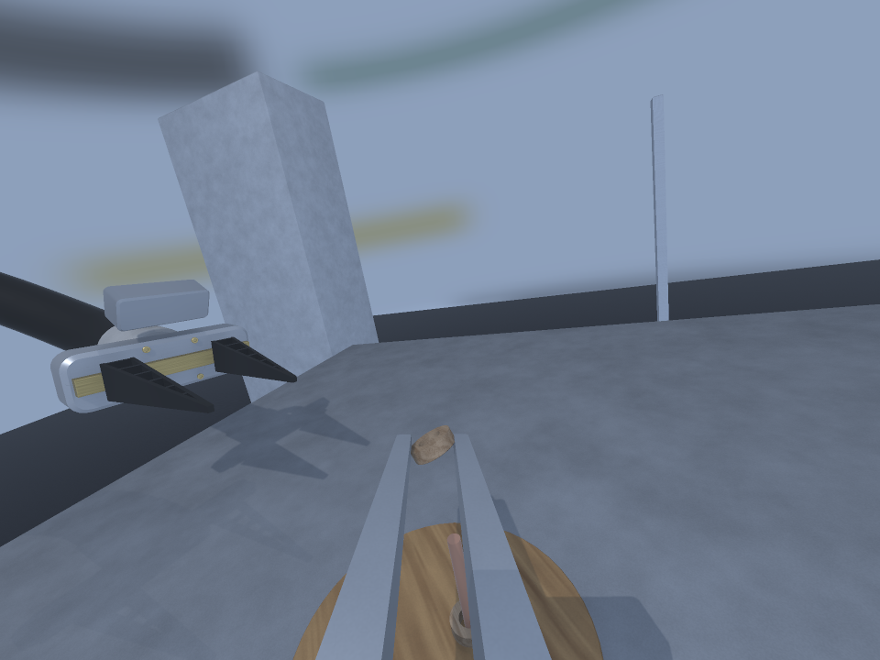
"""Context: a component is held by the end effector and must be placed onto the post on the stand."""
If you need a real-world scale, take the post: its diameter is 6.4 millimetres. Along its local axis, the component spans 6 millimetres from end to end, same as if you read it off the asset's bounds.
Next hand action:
Swing the component's top 19° to the right and 13° nearer to the camera, pivoting on its leading end. Then guide it straight on.

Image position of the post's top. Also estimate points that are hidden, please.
(453,538)

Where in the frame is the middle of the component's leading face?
(435,450)

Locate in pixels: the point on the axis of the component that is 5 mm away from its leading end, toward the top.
(430,440)

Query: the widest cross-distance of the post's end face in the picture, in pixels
14 px

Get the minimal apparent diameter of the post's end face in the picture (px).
11 px

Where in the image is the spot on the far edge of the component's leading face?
(435,442)

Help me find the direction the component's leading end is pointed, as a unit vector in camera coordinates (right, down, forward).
[0.51, 0.86, 0.04]

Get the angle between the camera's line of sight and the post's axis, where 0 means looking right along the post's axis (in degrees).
46°

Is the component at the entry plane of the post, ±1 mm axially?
no

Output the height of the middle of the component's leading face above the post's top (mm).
47 mm

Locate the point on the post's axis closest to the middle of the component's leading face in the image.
(436,452)

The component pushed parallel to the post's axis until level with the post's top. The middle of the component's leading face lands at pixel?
(453,536)
